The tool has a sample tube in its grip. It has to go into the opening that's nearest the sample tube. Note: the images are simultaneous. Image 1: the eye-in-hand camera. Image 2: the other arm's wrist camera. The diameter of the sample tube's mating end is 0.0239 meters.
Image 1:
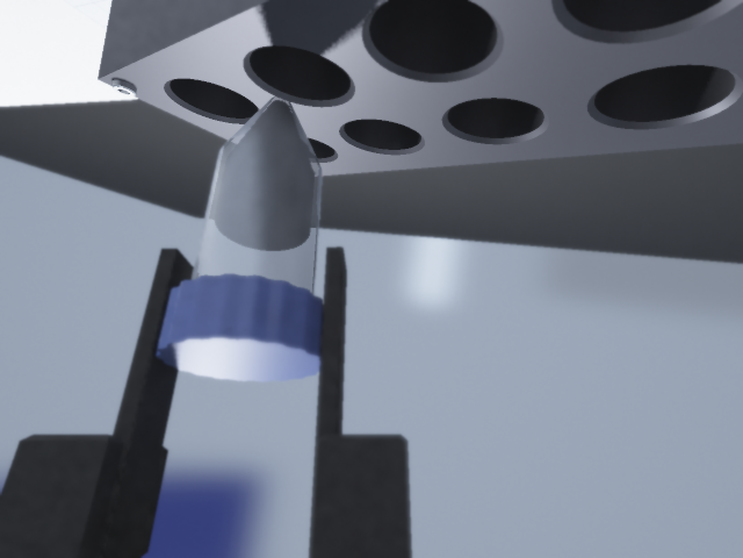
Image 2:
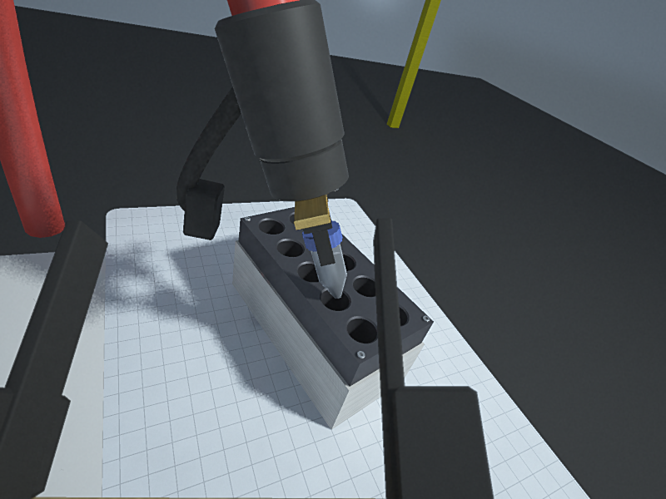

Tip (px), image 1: [280, 106]
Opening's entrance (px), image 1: [300, 80]
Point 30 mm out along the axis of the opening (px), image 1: [282, 194]
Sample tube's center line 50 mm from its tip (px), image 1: [256, 280]
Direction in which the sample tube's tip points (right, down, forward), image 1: [0.00, -0.90, 0.45]
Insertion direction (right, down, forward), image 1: [0.14, -0.99, 0.05]
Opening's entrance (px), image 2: [335, 298]
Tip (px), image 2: [337, 296]
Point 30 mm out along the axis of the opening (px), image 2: [343, 274]
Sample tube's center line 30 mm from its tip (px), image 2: [330, 268]
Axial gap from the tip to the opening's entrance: 7.3 mm
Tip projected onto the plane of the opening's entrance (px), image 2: [335, 302]
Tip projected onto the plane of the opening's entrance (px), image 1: [284, 78]
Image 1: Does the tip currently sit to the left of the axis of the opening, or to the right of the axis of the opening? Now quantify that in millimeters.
Left, 3.9 mm
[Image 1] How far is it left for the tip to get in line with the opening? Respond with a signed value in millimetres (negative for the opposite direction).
-3.9
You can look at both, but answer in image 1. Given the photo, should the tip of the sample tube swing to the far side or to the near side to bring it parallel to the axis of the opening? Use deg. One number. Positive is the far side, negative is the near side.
-25
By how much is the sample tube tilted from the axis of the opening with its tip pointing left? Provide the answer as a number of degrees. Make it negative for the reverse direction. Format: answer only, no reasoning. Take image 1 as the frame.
1
